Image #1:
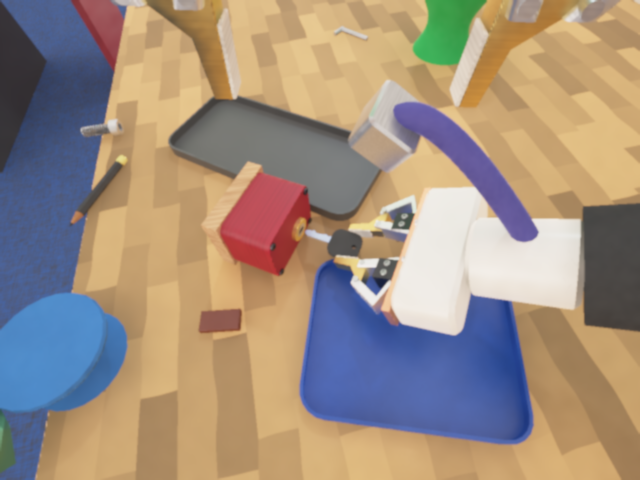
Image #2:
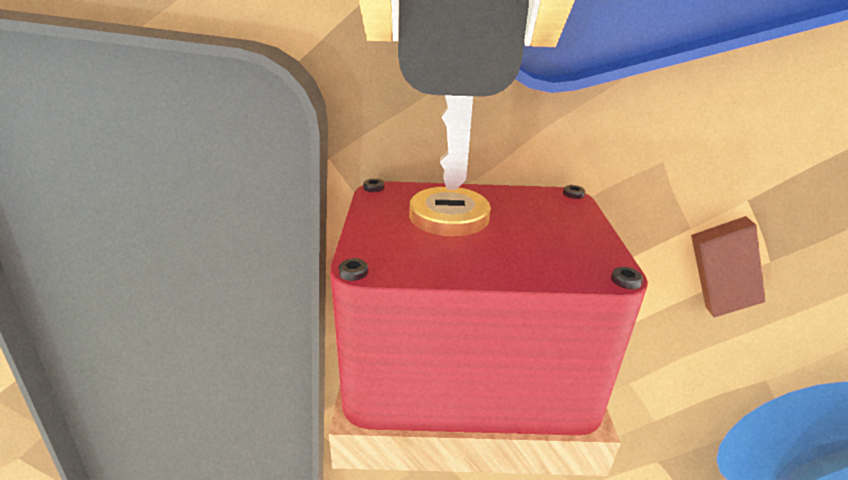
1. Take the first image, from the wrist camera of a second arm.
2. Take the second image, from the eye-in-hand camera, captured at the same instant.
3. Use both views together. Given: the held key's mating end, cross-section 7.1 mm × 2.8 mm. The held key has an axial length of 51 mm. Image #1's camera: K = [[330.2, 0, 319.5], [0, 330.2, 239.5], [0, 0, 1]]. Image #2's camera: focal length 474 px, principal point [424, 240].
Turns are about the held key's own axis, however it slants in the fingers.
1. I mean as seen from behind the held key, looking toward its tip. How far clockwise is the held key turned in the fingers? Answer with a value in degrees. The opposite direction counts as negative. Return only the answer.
0
